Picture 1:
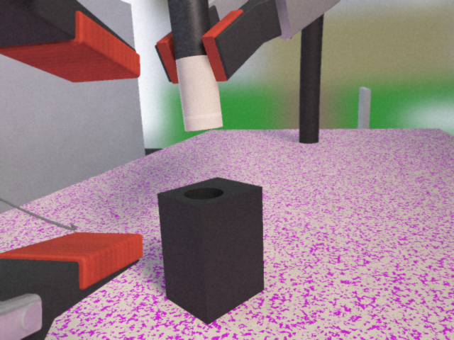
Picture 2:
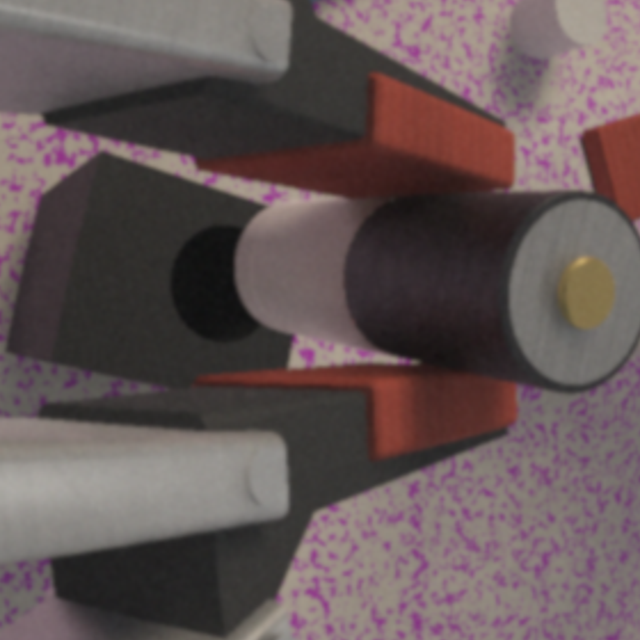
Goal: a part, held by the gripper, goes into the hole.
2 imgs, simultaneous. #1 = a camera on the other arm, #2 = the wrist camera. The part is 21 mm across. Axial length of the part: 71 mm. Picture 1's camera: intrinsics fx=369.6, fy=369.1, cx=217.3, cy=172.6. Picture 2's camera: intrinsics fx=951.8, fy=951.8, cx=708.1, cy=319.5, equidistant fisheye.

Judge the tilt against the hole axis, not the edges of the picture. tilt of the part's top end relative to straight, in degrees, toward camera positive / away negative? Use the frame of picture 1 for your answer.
-3°

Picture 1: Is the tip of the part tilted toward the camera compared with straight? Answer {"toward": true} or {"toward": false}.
{"toward": true}

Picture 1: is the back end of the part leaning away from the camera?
yes

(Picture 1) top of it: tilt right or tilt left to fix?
right

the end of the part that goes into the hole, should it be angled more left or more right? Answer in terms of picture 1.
left

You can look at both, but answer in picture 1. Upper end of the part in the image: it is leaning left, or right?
left

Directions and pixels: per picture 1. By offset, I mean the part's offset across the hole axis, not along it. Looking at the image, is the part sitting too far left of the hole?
No

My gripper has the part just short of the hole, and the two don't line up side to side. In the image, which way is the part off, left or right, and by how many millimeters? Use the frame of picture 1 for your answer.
Right, 2 mm
